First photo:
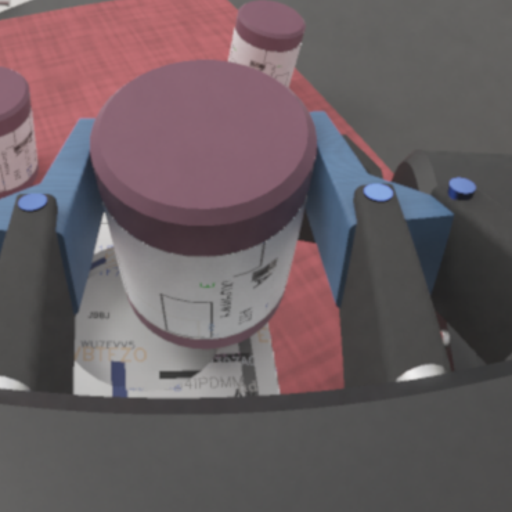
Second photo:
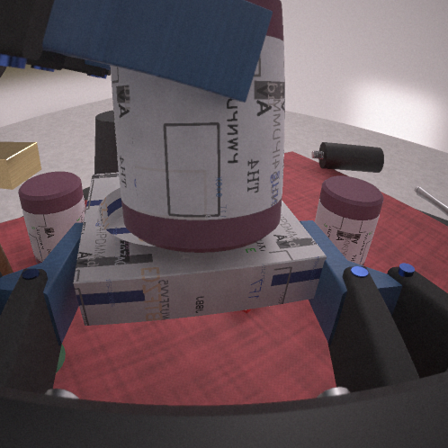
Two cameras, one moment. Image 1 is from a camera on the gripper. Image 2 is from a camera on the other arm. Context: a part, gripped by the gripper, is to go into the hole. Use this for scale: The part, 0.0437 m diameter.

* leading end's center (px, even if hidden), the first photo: (205, 278)
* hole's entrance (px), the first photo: (141, 312)
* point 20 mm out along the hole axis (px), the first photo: (147, 275)
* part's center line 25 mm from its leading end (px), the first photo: (204, 228)
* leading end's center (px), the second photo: (202, 220)
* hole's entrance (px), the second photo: (166, 206)
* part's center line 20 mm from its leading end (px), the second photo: (200, 149)
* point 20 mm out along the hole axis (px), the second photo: (165, 148)
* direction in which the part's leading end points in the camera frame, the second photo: [0.05, 0.93, 0.36]
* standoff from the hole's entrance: 4.3 mm
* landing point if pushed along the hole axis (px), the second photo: (201, 232)
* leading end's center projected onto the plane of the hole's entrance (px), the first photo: (202, 286)

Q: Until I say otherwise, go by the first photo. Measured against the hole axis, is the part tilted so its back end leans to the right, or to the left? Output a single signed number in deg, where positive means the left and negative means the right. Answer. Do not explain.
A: 8.9

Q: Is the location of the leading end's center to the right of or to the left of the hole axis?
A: right

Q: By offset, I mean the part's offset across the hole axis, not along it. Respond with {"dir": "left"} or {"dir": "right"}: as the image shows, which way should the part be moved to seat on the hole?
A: {"dir": "left"}

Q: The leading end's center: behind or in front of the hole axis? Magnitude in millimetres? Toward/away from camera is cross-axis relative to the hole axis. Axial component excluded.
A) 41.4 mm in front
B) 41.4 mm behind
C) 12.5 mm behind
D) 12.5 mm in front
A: C

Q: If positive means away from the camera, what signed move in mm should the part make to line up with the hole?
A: -12.5 mm

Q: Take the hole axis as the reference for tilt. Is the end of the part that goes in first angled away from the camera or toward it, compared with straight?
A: away

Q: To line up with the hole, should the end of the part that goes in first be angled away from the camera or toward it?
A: toward

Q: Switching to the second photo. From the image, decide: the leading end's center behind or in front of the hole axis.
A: in front

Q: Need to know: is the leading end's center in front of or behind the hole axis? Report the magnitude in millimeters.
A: 15.8 mm in front

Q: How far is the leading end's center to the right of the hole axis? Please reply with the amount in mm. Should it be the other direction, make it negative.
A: 10.7
